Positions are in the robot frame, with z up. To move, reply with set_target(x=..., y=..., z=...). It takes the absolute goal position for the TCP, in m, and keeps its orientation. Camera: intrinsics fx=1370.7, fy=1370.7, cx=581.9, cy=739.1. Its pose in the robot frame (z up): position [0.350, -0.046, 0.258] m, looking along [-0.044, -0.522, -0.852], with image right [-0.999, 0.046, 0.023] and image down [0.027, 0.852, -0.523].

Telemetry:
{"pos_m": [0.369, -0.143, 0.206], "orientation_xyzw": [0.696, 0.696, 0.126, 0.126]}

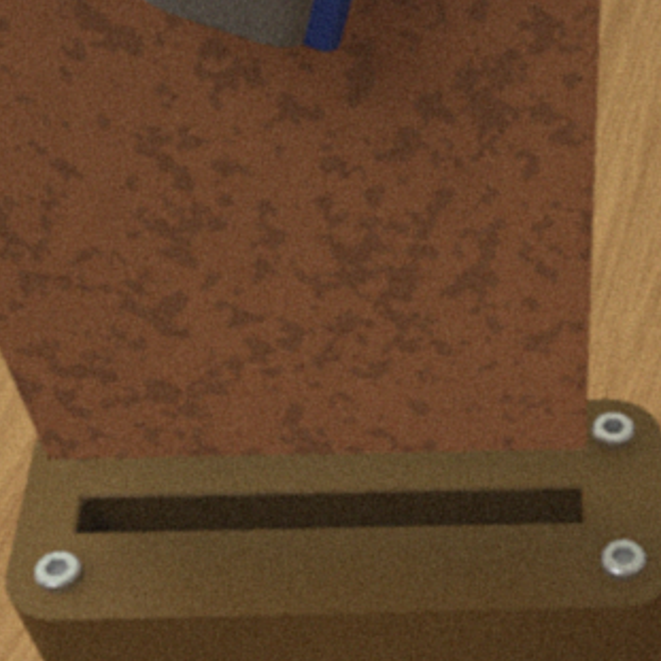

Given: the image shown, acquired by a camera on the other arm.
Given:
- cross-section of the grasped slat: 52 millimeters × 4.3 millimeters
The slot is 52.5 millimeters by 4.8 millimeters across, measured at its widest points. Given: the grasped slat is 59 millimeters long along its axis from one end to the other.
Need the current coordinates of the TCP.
[0.369, -0.143, 0.206]

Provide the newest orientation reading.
[0.696, 0.696, 0.126, 0.126]

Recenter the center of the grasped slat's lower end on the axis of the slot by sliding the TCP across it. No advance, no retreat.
set_target(x=0.369, y=-0.143, z=0.206)
